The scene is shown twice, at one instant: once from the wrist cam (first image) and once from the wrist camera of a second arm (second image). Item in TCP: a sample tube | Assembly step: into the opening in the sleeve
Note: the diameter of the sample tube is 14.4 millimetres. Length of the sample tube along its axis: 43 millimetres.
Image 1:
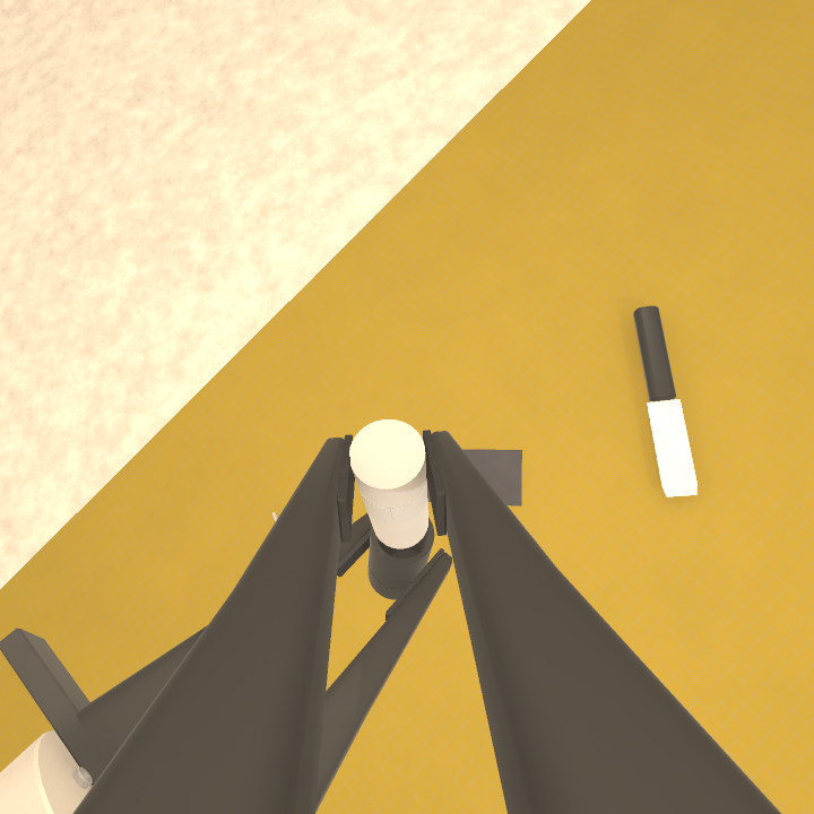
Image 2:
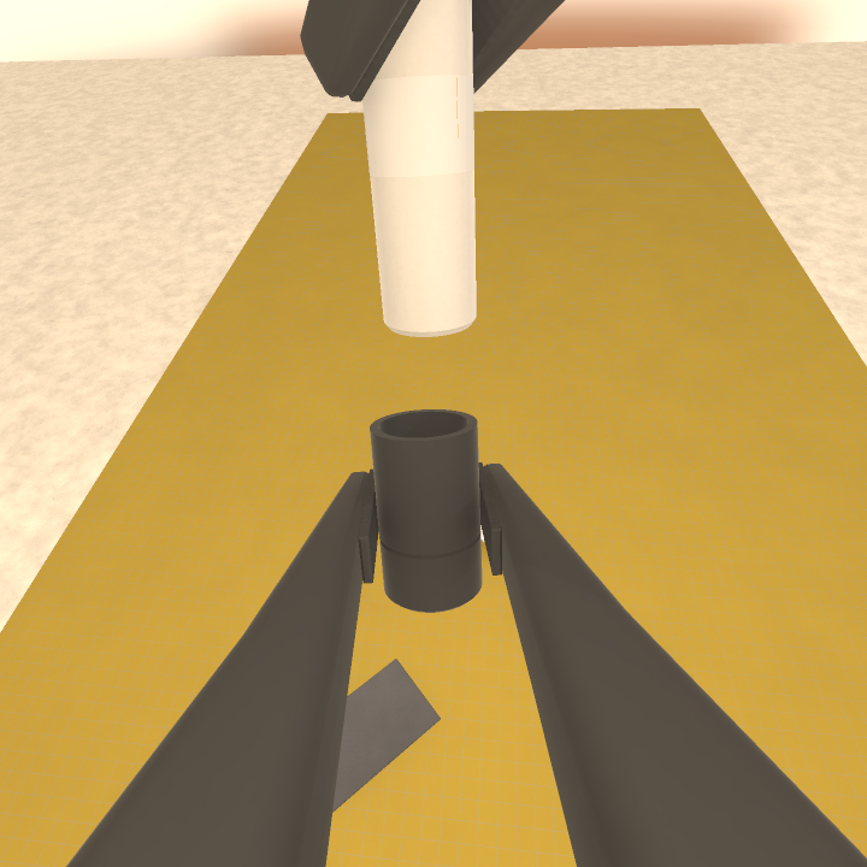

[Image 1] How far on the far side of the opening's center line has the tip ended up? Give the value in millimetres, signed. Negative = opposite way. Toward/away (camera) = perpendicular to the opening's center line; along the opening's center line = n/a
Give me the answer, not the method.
-5.3
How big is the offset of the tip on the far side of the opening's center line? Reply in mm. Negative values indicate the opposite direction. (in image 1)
-5.3
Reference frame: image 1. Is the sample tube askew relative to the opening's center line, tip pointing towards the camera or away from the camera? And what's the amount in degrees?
away, 9 degrees
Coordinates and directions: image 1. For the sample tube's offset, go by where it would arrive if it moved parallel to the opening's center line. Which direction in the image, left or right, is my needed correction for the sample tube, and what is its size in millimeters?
Right, 0.9 mm
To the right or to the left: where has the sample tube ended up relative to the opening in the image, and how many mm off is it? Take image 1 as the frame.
To the left, 0.9 mm
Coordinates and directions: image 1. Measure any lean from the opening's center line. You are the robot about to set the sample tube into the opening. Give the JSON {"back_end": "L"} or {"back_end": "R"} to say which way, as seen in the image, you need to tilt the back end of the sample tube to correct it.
{"back_end": "R"}
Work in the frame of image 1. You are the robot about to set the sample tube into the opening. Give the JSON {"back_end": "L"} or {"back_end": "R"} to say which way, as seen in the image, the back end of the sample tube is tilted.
{"back_end": "L"}
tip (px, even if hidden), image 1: (400, 521)
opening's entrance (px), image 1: (402, 532)
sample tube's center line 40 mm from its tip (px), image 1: (388, 459)
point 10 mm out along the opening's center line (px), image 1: (405, 517)
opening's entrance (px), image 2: (423, 423)
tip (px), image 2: (430, 323)
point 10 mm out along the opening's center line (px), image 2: (420, 367)
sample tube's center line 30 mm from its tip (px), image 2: (418, 101)
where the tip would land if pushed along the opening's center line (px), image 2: (436, 431)
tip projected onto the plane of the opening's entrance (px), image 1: (396, 549)
